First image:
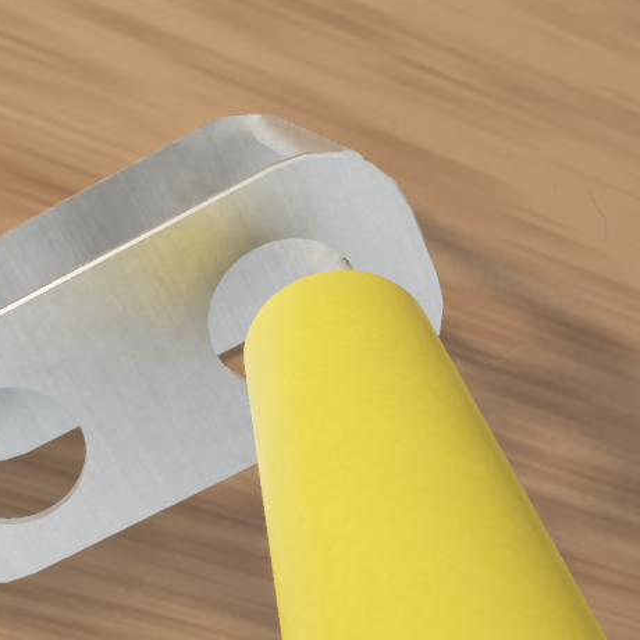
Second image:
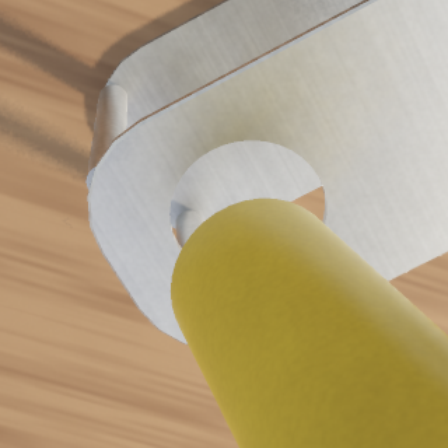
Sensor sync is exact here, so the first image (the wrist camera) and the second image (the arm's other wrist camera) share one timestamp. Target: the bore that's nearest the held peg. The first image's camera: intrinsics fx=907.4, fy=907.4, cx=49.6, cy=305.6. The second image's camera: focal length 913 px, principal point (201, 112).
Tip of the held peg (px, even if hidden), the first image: (334, 345)
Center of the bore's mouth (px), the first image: (287, 316)
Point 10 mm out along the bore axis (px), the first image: (312, 343)
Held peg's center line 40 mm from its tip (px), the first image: (412, 581)
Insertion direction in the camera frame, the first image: [-0.06, -0.33, 0.94]
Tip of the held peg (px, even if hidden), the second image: (252, 276)
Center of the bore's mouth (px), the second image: (248, 214)
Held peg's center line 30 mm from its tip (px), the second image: (348, 403)
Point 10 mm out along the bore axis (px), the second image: (257, 248)
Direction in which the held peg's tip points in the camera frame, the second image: [-0.24, -0.22, 0.95]
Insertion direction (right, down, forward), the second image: [-0.06, -0.33, 0.94]
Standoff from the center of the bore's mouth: 14.4 mm
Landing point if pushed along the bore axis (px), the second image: (240, 224)
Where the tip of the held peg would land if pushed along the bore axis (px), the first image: (296, 305)

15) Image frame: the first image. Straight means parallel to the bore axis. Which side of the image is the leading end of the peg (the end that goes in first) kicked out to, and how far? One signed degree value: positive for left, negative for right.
-11°

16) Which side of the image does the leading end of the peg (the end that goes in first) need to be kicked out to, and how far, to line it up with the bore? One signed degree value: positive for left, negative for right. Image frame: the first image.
11°

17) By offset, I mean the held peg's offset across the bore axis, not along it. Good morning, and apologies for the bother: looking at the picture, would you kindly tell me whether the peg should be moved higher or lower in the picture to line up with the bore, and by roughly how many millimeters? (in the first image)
Lower, by 1.5 mm

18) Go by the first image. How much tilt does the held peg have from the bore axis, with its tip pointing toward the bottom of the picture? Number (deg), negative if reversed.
-6

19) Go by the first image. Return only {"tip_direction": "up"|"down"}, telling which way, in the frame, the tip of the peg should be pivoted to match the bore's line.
{"tip_direction": "down"}

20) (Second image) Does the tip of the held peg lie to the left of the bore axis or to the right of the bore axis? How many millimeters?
Left, 1.4 mm

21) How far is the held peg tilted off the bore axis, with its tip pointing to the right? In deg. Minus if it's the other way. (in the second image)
-12
